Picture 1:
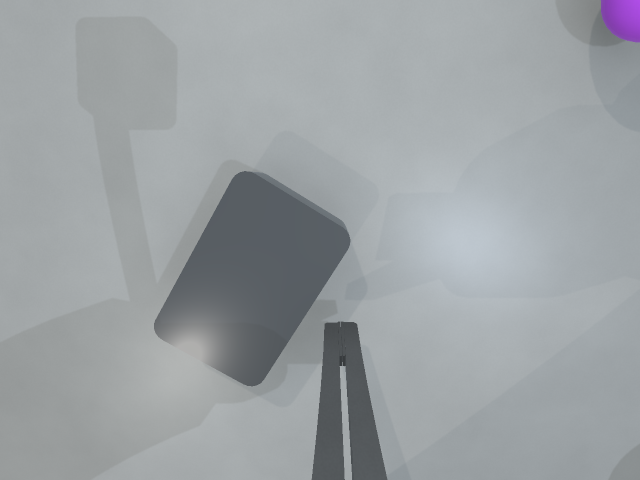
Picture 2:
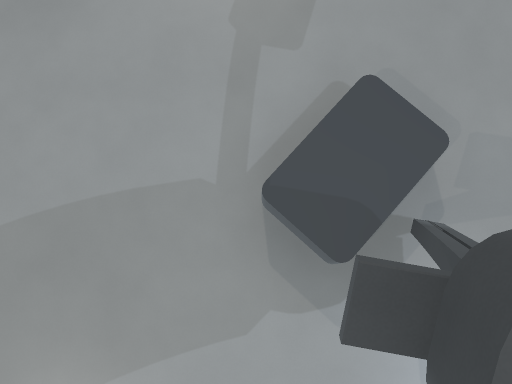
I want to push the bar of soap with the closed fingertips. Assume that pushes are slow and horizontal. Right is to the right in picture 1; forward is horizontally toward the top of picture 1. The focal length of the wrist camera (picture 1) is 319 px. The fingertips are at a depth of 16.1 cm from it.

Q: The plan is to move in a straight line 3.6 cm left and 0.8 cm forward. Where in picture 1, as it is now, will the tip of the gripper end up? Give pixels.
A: [269, 311]

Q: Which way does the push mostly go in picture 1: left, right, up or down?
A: left

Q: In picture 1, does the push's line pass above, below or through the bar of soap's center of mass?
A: Below it

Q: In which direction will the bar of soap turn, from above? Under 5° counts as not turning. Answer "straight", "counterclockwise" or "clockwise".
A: clockwise

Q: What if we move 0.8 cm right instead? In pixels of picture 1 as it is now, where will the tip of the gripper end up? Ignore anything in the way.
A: [357, 326]

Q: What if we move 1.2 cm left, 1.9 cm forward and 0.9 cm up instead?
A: [315, 297]

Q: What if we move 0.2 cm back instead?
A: [340, 329]
